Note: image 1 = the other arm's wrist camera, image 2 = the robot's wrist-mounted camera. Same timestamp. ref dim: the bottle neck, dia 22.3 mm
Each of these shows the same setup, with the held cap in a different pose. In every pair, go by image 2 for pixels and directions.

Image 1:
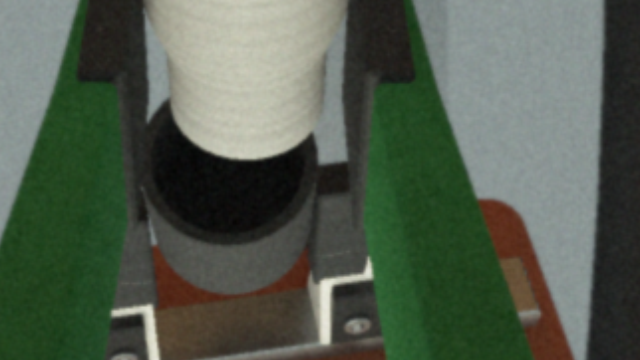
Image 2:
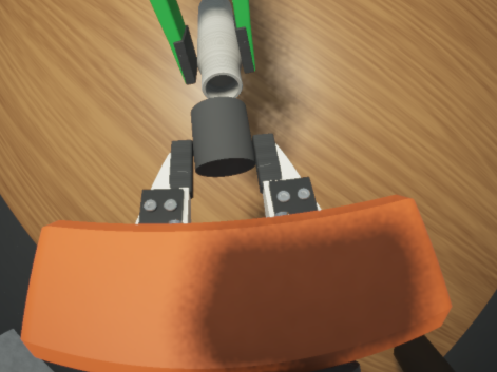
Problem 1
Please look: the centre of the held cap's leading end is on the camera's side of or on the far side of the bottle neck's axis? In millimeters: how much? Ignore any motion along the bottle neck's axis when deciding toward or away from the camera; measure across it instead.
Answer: Far side, 1.3 mm
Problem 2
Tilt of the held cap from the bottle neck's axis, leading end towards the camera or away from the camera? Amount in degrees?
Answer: Towards, 16.8°
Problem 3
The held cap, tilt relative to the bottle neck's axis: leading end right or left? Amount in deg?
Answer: Left, 2.6°

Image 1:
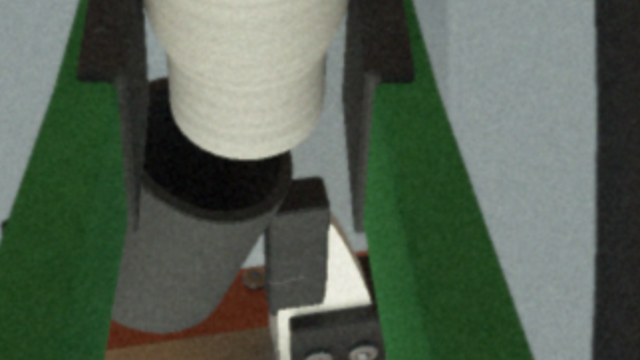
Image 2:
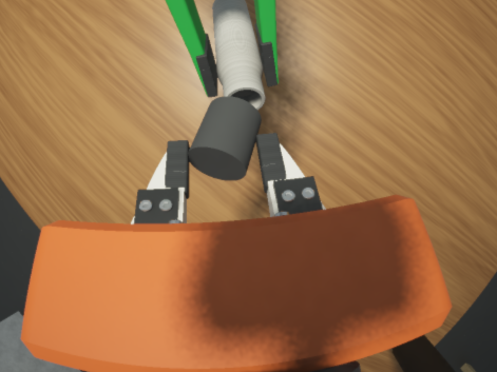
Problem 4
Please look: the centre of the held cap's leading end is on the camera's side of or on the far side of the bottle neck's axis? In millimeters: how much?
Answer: Camera's side, 1.0 mm
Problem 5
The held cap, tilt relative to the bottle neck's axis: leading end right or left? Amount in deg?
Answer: Right, 20.7°

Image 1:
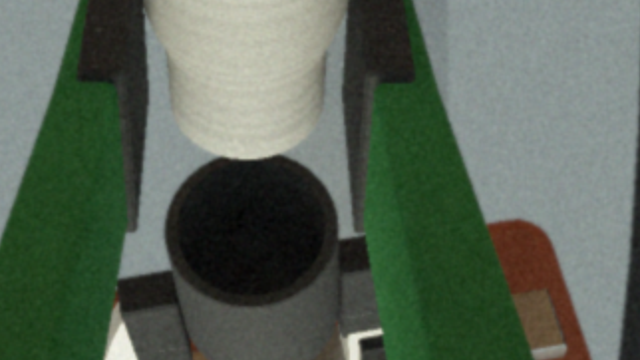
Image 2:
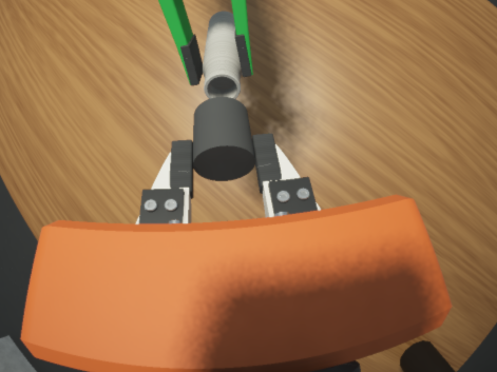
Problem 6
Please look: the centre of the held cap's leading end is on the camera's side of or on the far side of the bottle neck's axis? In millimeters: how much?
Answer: Camera's side, 3.0 mm
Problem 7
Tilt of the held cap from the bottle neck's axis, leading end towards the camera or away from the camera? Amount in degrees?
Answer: Towards, 5.5°
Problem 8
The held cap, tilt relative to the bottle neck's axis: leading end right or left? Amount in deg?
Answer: Left, 4.4°

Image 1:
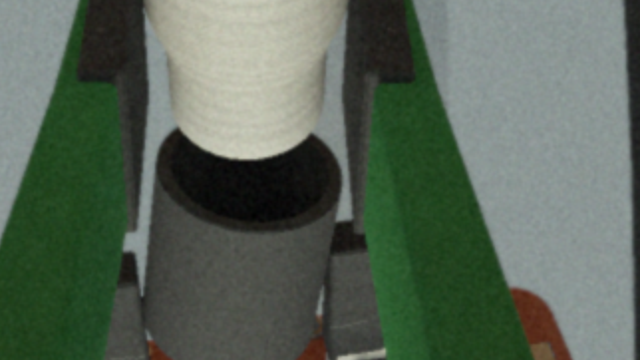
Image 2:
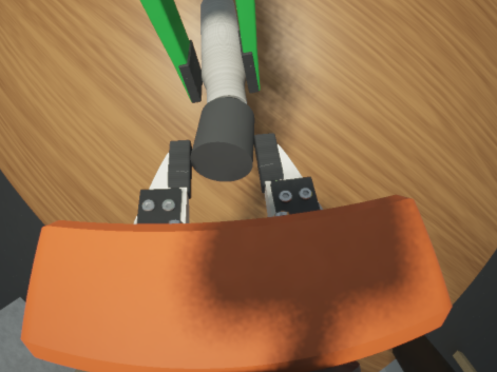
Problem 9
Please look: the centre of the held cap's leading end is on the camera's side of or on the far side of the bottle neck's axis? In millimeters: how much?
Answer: Camera's side, 4.6 mm
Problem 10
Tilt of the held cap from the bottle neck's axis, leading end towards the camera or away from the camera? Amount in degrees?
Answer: Away, 13.3°
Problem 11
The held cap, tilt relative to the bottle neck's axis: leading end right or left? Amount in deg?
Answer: Right, 8.8°
